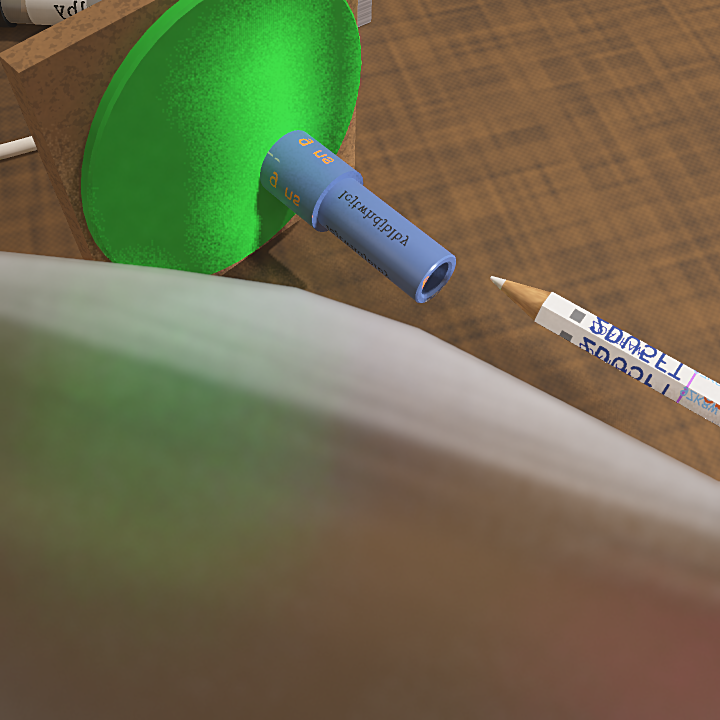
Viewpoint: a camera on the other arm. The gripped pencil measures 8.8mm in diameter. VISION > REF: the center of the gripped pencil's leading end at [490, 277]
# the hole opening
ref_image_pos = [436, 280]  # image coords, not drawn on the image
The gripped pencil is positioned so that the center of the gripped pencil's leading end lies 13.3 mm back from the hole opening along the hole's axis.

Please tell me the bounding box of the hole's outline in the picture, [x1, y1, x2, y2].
[423, 263, 450, 296]

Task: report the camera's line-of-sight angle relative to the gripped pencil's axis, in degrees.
77

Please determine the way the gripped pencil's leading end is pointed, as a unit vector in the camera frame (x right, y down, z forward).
[-0.81, -0.51, 0.30]

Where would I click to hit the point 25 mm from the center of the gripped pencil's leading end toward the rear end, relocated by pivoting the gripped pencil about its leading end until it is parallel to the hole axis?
[576, 343]

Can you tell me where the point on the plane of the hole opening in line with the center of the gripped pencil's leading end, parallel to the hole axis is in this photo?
[448, 245]

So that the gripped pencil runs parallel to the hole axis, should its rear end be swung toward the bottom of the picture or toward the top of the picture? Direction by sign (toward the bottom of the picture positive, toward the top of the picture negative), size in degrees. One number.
8

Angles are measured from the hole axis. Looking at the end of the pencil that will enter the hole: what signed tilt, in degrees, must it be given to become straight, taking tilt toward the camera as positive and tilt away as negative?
-5°

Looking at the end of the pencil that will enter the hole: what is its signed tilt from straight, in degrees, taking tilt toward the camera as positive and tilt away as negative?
5°

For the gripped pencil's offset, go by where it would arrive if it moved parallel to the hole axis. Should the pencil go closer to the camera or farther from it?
Farther

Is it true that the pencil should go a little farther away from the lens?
Yes

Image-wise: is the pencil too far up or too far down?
Too far up
